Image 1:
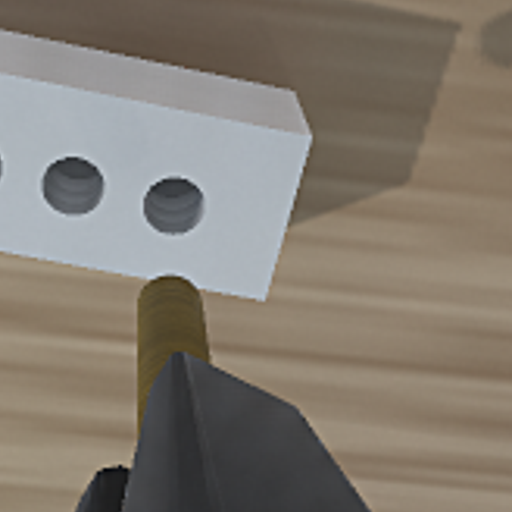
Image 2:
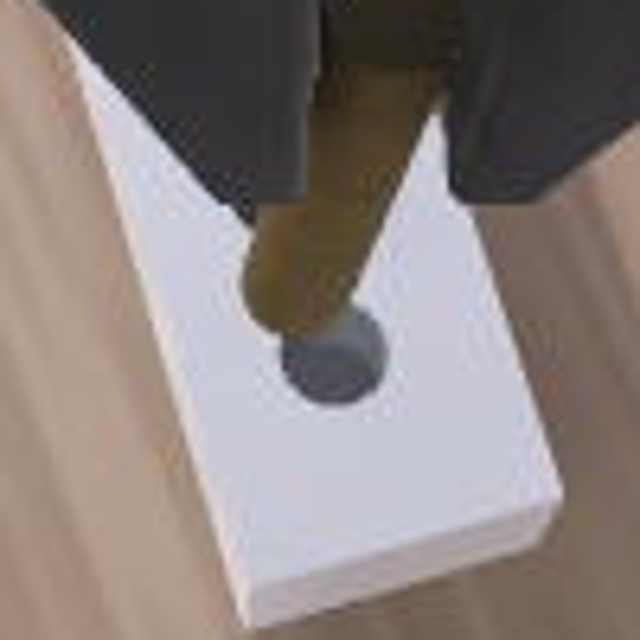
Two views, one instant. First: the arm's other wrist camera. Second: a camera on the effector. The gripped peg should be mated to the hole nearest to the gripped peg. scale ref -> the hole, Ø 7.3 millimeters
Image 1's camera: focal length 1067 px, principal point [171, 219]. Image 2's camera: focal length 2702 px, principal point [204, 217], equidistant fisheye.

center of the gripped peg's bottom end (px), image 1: [169, 305]
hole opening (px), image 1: [174, 206]
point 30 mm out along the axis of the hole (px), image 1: [180, 339]
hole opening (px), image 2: [334, 353]
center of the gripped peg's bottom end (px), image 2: [296, 285]
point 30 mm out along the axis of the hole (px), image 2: [358, 209]
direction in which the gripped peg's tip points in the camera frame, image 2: [-0.09, 0.34, 0.94]
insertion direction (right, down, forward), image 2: [0.00, 0.31, 0.95]
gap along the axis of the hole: 18.1 mm
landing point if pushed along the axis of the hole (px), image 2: [287, 364]
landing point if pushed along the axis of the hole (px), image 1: [167, 230]
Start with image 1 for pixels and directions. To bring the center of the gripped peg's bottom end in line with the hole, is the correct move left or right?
right
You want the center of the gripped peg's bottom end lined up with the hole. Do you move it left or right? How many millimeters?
right, 0.9 mm
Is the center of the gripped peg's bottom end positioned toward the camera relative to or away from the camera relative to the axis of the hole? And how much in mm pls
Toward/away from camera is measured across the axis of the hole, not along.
away, 3.0 mm
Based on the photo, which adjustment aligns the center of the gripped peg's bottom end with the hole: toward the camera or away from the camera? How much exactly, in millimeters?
toward, 3.0 mm
